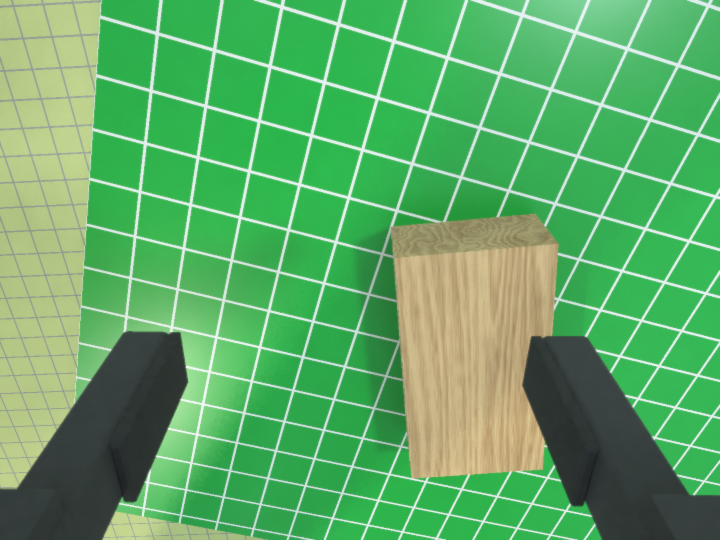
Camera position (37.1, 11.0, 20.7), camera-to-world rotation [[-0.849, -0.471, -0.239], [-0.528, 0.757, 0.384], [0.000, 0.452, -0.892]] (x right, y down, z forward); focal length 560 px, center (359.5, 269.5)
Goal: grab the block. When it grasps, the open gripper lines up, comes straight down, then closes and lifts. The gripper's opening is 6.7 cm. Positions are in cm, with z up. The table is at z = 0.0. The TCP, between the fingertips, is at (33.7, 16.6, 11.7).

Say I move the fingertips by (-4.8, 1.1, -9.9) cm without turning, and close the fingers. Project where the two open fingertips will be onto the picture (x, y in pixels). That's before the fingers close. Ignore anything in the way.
(361, 278) and (536, 280)

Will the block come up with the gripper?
No

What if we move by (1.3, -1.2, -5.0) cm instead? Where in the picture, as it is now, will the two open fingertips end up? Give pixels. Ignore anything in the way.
(212, 190) and (467, 193)

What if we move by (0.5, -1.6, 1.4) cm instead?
(171, 327) and (588, 331)

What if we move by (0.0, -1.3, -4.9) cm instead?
(256, 214) and (508, 217)

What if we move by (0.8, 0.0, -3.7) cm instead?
(197, 255) and (462, 258)

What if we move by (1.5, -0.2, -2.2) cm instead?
(152, 264) and (452, 267)

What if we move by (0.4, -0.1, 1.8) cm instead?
(137, 406) and (541, 410)

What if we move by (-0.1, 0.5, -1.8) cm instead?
(204, 327) and (496, 330)

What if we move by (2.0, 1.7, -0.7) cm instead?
(70, 353) and (388, 357)
